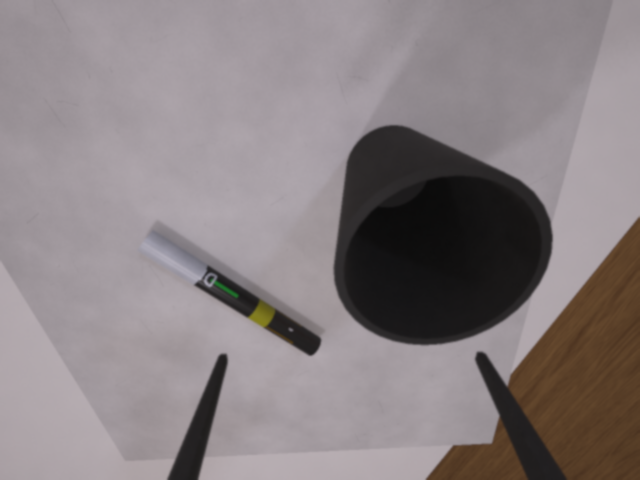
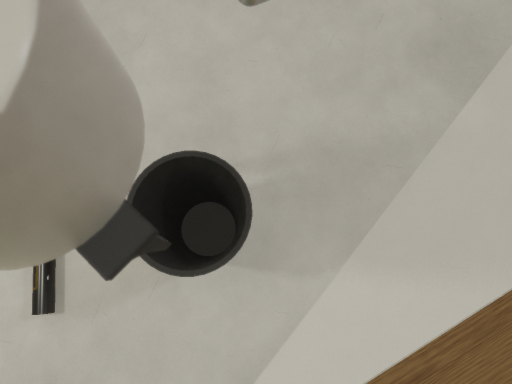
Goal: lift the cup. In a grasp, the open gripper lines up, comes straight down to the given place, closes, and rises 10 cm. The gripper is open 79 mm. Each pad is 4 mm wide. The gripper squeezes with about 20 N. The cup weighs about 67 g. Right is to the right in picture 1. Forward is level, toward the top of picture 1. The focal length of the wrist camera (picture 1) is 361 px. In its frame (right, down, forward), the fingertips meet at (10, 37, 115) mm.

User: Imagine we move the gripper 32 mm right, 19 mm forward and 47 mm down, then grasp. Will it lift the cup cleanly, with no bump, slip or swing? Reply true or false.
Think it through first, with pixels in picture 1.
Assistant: Open fingertips: (326, 232) and (521, 231)
Their height above the table: 75 mm
Way in: clear.
The fingers overlap it by 26 mm from their tips.
Width at the pads: 71 mm
Once gripped, the pads press on it head-on.
Weight: about 67 g
Center of mass: (407, 204), 3 mm horizontally from the middle of where it's gripped
The pads can hold that.
Answer: true

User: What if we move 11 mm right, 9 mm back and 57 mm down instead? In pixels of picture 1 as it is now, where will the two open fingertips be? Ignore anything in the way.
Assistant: (280, 274) and (449, 273)

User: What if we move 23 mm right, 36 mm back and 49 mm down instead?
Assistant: (305, 330) and (467, 328)
